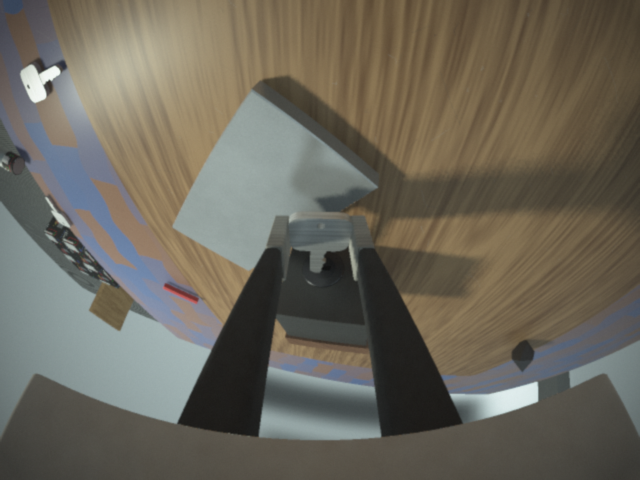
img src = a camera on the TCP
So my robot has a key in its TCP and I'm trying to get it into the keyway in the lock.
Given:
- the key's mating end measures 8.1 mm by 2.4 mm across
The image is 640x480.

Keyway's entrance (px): (323, 267)
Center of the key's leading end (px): (317, 270)
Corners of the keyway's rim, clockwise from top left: (315, 264), (331, 266), (330, 270), (314, 269)
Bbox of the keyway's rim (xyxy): [314, 264, 331, 270]
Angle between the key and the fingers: 62 degrees
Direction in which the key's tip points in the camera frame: [-0.04, 0.51, 0.86]
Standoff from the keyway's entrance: 0.5 mm
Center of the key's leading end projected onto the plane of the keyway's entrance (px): (317, 271)
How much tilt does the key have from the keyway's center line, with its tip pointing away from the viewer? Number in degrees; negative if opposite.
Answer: 9
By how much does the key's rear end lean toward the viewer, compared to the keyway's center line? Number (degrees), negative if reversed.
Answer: 9
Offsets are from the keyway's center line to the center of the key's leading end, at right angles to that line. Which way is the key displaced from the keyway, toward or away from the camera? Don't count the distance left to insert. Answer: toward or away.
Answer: toward
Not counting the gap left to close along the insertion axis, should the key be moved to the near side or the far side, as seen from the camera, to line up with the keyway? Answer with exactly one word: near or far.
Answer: far
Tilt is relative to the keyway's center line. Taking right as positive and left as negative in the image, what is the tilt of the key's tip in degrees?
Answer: -8°
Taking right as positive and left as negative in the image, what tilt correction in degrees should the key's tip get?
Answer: 8°
